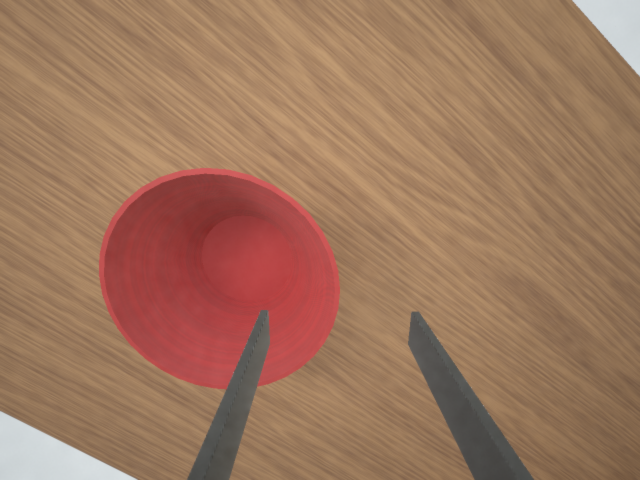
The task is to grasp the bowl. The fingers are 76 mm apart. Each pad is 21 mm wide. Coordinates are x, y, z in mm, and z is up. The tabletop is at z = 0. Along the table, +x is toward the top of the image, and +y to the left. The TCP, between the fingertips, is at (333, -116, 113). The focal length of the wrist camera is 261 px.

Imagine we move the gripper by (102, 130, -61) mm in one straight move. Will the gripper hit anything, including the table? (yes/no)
yes
